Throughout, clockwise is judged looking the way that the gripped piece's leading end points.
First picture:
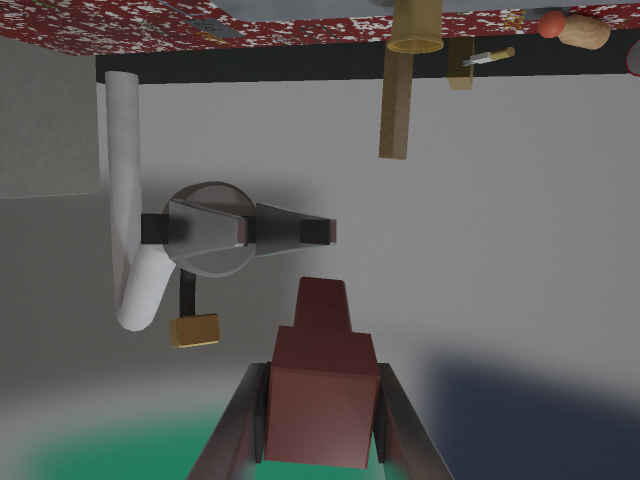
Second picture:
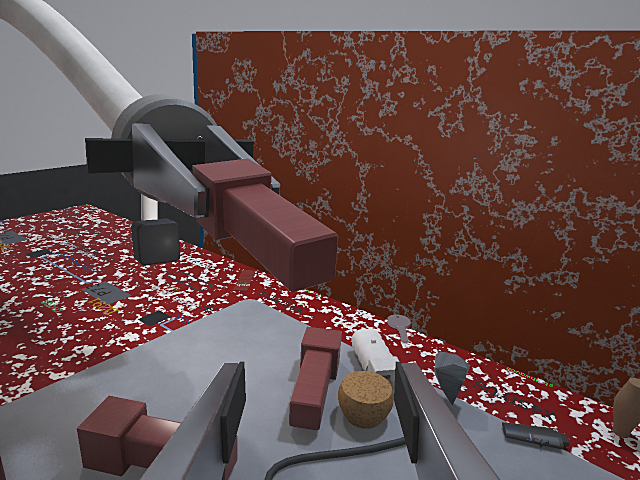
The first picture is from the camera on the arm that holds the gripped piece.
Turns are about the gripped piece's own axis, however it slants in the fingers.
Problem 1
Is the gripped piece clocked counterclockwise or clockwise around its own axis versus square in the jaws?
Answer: clockwise
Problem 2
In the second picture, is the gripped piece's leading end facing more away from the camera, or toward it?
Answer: toward
